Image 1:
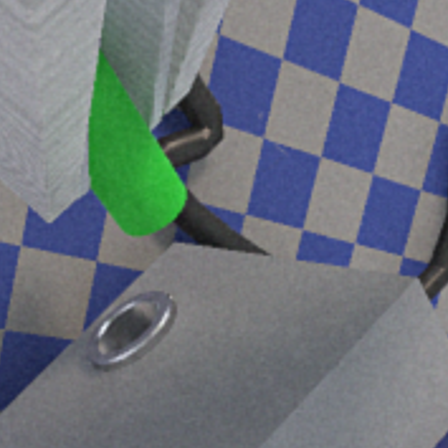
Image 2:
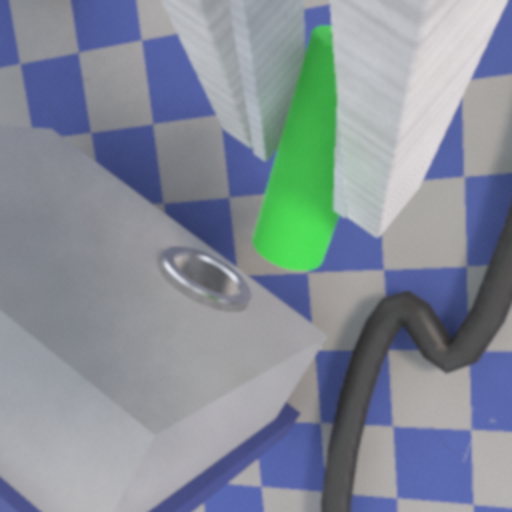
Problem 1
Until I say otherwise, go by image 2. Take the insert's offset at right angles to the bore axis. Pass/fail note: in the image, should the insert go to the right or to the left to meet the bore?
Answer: To the left

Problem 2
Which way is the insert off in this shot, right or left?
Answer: It's off to the right.

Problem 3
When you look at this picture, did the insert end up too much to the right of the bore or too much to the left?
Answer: right

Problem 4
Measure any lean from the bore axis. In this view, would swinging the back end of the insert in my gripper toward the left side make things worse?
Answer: Yes

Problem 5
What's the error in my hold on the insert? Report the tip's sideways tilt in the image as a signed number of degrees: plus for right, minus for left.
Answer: 10°

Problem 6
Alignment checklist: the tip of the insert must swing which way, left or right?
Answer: left

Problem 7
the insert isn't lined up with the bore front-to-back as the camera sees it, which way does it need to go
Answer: back, away from the camera

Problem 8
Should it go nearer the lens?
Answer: No

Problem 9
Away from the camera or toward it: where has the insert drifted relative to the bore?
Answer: Toward it

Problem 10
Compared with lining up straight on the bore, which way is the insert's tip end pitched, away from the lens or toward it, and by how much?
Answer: Away from the lens, 13°
